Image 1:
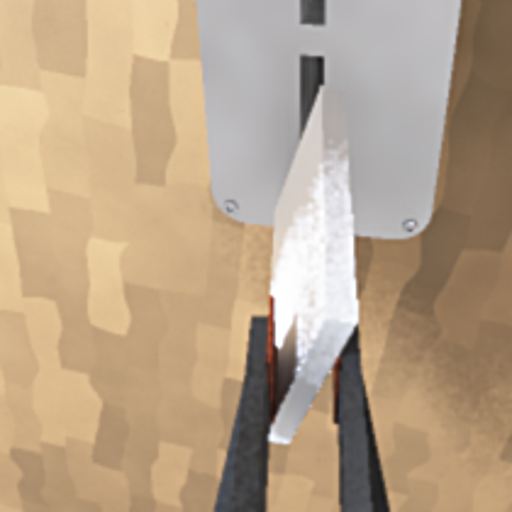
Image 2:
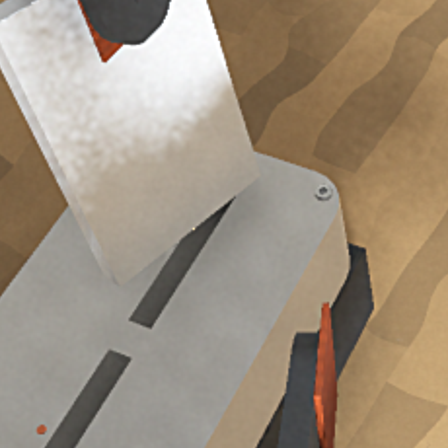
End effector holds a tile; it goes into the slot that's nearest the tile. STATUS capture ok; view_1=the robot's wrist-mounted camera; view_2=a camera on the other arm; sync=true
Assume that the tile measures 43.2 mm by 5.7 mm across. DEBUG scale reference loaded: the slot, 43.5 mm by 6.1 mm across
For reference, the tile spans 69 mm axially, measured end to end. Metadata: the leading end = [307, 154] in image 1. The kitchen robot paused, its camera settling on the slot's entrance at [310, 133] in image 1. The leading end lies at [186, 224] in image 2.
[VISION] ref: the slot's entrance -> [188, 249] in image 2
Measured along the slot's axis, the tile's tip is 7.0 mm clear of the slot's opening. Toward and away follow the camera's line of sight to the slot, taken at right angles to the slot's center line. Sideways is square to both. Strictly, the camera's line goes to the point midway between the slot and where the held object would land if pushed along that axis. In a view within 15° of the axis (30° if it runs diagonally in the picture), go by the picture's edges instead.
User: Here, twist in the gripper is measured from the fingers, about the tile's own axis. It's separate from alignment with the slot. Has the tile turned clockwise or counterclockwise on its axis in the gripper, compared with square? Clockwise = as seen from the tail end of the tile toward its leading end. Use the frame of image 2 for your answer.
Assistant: Clockwise
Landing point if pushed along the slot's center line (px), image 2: [192, 241]
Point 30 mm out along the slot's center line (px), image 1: [289, 197]
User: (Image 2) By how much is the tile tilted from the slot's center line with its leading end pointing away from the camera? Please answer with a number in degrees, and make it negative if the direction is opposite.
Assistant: -12.4
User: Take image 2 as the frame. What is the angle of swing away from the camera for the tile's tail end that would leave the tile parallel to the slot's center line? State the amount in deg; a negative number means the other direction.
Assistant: -12.4
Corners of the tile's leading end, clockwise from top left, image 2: [105, 277], [245, 167], [261, 176], [120, 287]
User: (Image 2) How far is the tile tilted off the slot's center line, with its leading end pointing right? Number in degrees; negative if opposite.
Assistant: 0.4
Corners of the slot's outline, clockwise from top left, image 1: [299, 54], [324, 56], [320, 202], [299, 200]
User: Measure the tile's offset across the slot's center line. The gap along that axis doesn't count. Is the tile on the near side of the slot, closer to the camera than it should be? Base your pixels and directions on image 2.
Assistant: No
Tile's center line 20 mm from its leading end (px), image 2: [160, 160]
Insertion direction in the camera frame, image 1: [0.16, -0.58, 0.80]
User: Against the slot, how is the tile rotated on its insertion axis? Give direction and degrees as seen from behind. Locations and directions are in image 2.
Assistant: Clockwise 16.7°
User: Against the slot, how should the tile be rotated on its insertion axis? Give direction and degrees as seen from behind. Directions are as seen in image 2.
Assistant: Anticlockwise 16.7°
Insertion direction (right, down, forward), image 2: [0.03, 0.58, 0.81]
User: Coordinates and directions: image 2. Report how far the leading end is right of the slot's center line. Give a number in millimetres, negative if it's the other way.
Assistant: 1.6
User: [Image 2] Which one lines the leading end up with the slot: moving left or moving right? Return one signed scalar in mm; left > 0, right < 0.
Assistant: 1.6
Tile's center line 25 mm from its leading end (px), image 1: [306, 223]
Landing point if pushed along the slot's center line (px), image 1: [311, 141]
